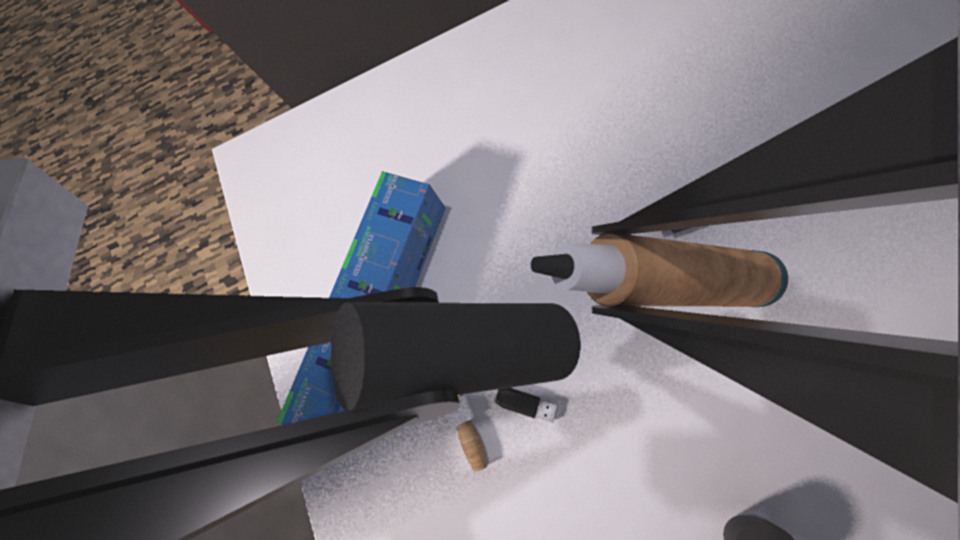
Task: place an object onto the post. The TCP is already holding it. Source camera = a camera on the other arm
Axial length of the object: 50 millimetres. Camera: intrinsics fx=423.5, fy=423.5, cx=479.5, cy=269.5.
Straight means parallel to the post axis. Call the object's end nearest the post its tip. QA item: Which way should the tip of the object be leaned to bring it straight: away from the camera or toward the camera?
The tip should be leaned 4° toward the camera.
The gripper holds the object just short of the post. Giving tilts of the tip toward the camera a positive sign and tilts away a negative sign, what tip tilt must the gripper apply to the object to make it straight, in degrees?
+4°
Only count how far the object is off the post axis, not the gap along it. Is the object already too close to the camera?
Yes
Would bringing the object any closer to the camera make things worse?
Yes
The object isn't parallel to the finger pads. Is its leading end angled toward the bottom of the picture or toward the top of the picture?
Up
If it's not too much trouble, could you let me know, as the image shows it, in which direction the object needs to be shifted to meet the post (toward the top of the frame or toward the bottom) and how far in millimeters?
Toward the top of the frame, 19.7 mm
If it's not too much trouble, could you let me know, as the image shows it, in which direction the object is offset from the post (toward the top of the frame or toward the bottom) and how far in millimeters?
Toward the bottom of the frame, 19.7 mm
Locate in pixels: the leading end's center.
(552, 341)
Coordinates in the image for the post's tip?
(535, 264)
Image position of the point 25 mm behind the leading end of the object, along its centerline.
(466, 347)
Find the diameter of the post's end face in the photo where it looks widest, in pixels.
16 px
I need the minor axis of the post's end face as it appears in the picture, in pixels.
10 px
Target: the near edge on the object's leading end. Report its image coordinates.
(581, 344)
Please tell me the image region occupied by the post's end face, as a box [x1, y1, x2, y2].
[530, 256, 540, 272]
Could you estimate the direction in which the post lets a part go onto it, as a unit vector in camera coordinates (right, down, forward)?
[0.86, 0.05, 0.50]
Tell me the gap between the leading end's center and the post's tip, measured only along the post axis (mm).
3.6 mm
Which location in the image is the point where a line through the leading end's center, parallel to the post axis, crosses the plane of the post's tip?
(563, 340)
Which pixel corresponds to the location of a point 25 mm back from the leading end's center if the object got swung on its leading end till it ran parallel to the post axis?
(461, 346)
